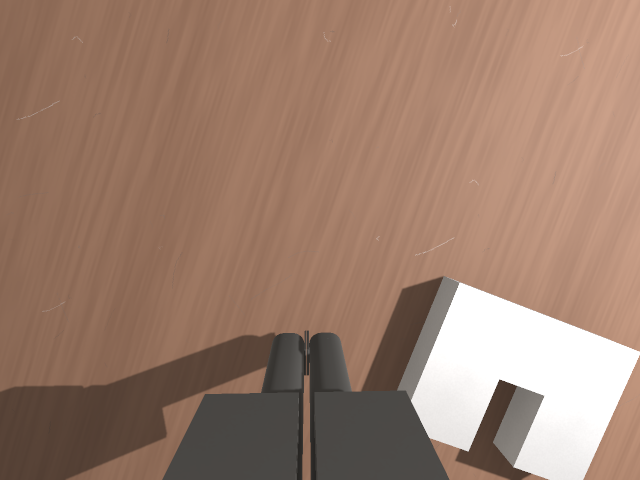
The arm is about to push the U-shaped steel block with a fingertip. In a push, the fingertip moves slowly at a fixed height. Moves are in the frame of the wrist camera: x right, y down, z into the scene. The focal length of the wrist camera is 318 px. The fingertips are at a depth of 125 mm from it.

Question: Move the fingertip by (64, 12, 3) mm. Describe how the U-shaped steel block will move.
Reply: It slides along with almost no turn.

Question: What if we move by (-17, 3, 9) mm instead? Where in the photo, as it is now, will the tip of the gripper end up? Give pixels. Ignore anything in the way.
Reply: (267, 342)

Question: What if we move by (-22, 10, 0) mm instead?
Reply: (250, 368)

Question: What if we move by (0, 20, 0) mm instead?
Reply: (306, 393)

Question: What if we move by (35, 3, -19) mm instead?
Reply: (410, 370)

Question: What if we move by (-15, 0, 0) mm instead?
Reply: (268, 342)
